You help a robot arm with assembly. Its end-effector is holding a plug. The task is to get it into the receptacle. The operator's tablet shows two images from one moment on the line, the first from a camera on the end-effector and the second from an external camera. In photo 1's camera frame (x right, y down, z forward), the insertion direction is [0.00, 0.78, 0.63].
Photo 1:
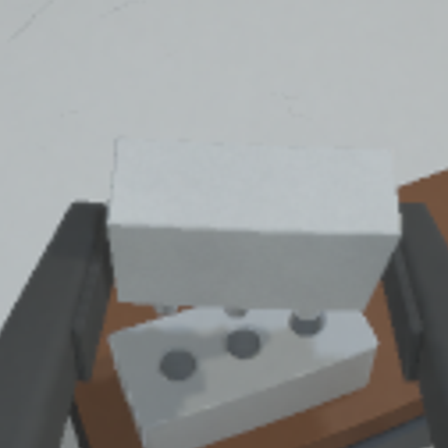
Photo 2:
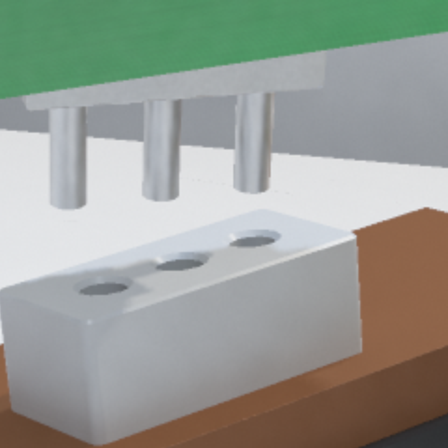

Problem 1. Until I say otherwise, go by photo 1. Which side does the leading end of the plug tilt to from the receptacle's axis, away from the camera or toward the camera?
away
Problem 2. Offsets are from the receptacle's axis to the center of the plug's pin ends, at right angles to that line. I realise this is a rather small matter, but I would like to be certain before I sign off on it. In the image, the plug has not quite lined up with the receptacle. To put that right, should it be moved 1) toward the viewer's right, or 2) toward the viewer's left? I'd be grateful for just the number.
1
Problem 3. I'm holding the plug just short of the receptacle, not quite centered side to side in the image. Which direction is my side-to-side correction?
Rightward.
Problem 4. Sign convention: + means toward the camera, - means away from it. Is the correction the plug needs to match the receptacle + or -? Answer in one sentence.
The correction is +.
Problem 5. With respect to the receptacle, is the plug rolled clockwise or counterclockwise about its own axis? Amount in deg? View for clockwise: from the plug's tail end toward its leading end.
22° clockwise
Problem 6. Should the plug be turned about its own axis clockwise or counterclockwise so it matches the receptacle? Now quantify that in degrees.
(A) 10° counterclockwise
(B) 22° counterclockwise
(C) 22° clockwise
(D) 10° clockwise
B
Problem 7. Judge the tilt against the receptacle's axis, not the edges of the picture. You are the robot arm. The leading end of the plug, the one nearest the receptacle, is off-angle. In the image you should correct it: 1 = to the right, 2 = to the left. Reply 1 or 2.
1
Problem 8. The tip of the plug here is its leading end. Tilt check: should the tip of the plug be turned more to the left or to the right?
right
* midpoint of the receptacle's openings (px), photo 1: (242, 341)
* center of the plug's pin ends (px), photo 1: (236, 306)
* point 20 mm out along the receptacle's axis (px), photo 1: (242, 279)
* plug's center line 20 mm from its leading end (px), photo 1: (244, 256)
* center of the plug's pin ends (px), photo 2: (160, 194)
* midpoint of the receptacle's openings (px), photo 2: (179, 261)
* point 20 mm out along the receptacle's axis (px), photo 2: (165, 103)
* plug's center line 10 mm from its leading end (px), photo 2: (162, 118)
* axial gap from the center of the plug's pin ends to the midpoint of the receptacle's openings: 8.3 mm
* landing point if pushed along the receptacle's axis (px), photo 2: (166, 257)
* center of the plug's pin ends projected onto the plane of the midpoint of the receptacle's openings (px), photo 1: (237, 330)
